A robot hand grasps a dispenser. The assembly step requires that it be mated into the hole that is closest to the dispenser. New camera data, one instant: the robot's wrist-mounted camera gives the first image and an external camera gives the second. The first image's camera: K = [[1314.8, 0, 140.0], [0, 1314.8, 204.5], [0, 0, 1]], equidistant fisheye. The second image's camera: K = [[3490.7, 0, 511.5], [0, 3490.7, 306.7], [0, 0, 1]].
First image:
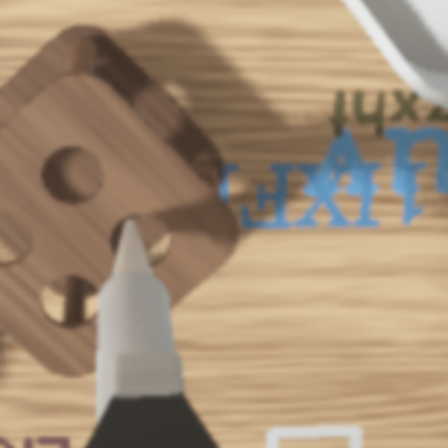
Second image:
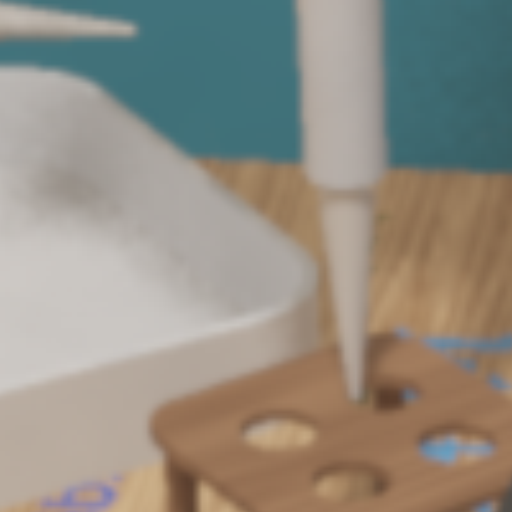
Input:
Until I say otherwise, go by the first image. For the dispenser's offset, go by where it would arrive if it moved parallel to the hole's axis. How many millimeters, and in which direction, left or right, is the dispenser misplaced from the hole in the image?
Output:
2 mm, left
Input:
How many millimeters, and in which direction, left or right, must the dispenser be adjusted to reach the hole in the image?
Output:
2 mm, right
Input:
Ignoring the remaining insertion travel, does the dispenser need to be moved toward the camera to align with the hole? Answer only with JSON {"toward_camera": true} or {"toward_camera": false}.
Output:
{"toward_camera": false}
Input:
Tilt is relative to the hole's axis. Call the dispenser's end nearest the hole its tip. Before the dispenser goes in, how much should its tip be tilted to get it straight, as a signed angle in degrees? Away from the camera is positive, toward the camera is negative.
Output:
-2°
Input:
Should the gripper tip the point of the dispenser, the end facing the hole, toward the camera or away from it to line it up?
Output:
Toward the camera
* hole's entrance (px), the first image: [140, 241]
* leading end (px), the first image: [130, 223]
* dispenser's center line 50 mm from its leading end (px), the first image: [135, 337]
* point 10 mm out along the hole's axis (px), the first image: [141, 263]
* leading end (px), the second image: [355, 396]
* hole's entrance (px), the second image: [382, 392]
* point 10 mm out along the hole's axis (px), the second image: [382, 334]
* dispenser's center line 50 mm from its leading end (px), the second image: [342, 90]
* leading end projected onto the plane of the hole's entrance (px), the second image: [355, 397]
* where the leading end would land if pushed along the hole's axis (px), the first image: [130, 223]
